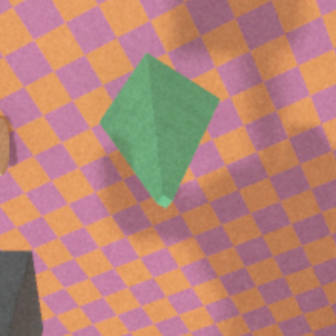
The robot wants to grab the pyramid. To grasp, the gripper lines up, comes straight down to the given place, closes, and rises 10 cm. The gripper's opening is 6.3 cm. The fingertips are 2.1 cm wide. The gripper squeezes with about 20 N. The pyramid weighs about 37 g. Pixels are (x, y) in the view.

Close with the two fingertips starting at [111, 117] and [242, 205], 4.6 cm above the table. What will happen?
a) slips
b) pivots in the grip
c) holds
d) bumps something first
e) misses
c
